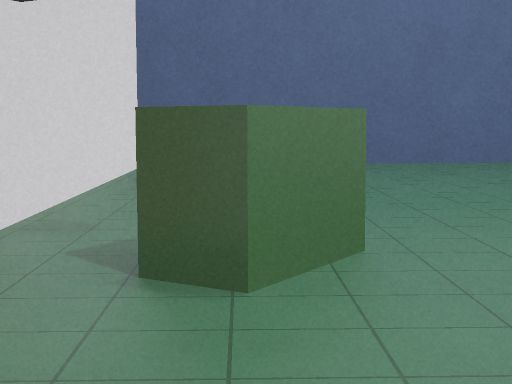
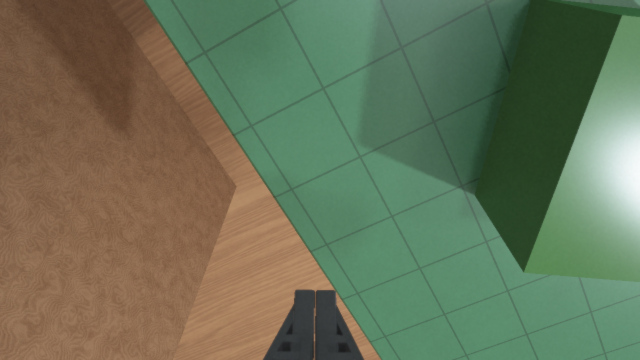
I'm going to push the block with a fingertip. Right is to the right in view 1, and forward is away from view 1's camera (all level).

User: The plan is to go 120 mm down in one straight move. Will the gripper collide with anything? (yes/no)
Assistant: no
